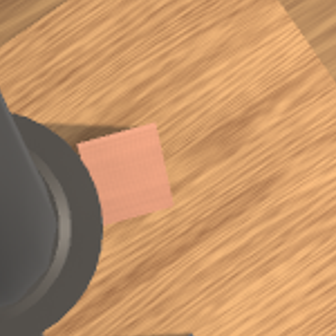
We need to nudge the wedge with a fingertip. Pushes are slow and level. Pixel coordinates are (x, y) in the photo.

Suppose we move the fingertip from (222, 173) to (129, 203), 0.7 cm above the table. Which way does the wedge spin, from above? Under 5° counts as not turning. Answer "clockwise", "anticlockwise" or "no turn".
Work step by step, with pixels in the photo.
In the photo, it goes mostly left.
The center of mass is at (123, 164).
The push's line passes below the center of mass.
Pushing left, below the center of mass, turns it clockwise.
Answer: clockwise
